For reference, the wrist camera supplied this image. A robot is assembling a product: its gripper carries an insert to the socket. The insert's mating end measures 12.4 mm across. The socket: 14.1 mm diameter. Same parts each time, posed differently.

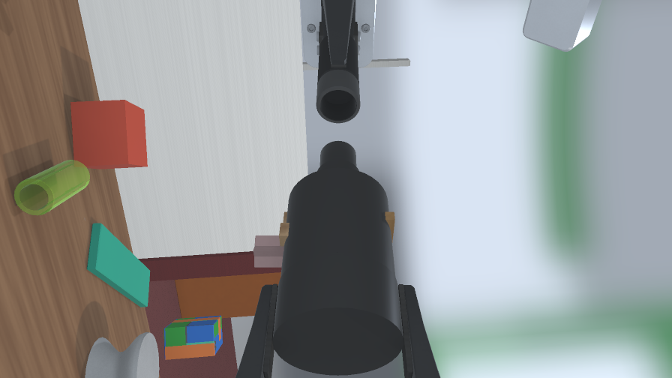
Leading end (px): (338, 154)
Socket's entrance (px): (338, 105)
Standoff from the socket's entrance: 29.6 mm

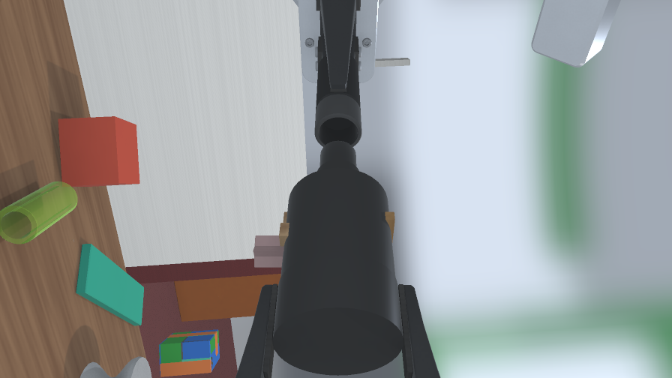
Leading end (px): (338, 154)
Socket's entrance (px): (338, 133)
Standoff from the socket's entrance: 11.6 mm

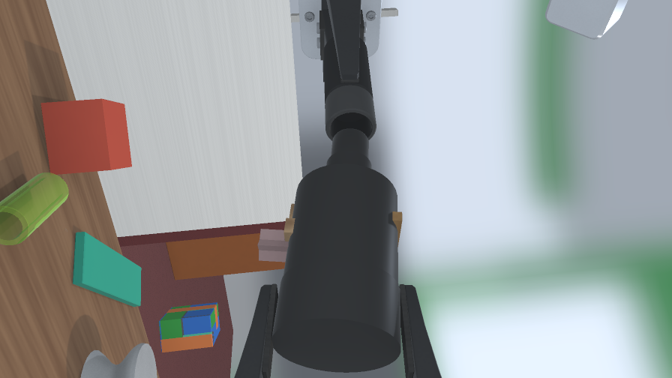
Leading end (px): (350, 141)
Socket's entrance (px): (351, 129)
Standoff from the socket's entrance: 2.8 mm

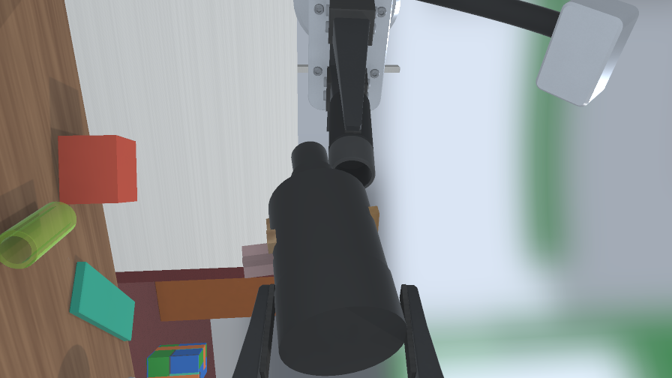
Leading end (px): (308, 154)
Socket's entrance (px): (351, 175)
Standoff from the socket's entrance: 2.1 mm

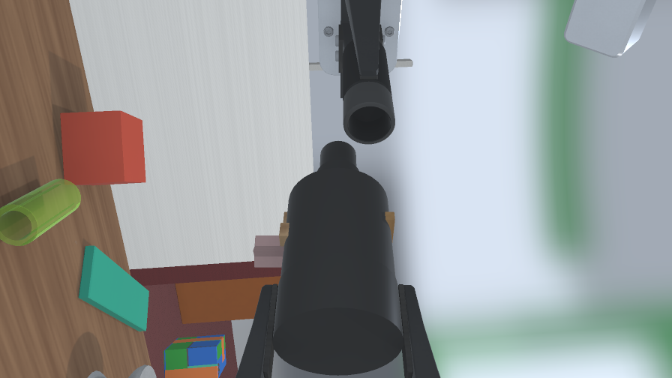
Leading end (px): (338, 154)
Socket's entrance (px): (369, 124)
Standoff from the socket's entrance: 0.1 mm
